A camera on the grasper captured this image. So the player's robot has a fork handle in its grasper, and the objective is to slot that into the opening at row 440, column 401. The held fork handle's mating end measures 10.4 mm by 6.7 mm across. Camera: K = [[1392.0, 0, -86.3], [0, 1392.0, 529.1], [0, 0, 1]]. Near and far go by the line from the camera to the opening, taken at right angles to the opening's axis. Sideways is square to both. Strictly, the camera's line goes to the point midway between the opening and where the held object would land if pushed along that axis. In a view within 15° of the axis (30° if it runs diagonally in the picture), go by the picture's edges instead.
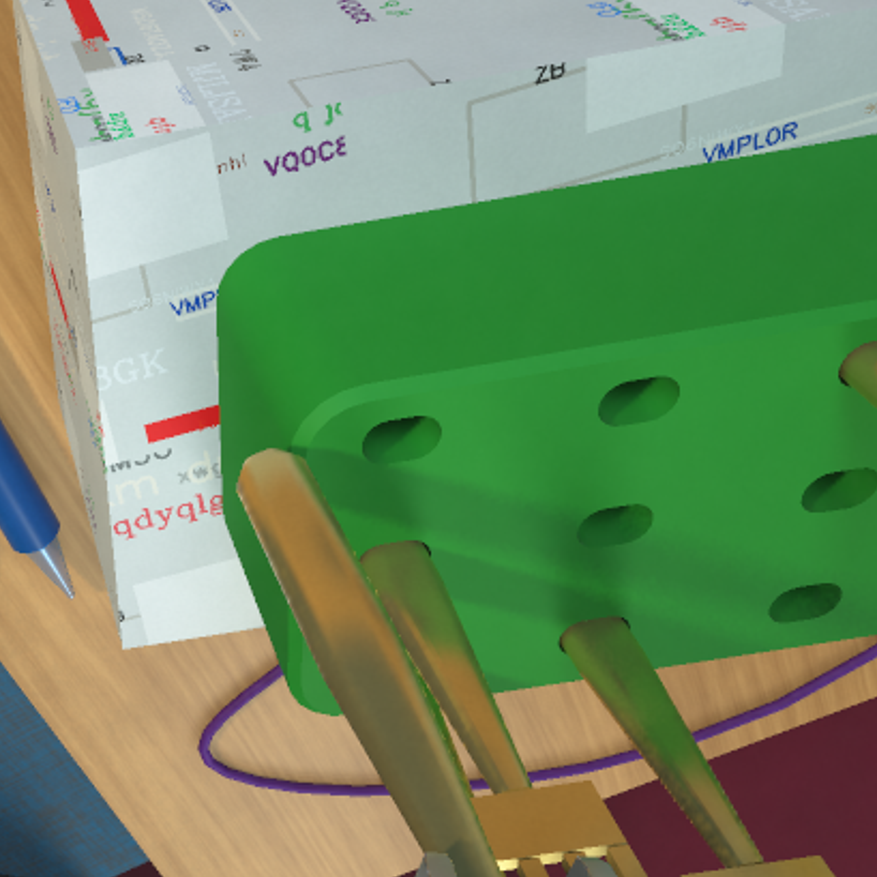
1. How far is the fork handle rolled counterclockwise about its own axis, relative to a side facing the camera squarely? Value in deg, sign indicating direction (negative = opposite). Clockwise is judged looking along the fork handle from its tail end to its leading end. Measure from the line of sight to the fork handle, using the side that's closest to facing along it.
-6
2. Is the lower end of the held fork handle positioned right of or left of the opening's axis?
left
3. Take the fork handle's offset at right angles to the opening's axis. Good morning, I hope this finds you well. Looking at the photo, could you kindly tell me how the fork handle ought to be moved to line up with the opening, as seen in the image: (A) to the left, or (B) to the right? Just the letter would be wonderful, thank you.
B
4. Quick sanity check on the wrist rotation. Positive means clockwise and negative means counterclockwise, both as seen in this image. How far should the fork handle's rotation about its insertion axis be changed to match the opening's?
15°
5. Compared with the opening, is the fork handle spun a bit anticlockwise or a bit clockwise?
anticlockwise
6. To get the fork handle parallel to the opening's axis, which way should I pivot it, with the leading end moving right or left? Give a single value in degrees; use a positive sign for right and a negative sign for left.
1
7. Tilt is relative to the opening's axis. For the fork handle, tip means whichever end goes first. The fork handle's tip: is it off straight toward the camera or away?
Toward, by 2°.
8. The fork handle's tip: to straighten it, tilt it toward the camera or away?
Away, by 2°.
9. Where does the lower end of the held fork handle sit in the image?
[264, 462]
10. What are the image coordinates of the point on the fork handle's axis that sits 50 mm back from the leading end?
[390, 714]
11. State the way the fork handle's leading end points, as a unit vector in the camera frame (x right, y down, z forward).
[-0.10, -0.63, 0.77]
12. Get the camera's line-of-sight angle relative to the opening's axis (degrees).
40 degrees
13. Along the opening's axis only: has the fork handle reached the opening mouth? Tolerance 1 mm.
yes
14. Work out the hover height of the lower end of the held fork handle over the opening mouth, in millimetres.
0.5 mm
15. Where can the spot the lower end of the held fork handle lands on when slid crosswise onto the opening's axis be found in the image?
[402, 442]
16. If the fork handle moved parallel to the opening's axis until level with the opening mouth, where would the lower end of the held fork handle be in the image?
[263, 459]
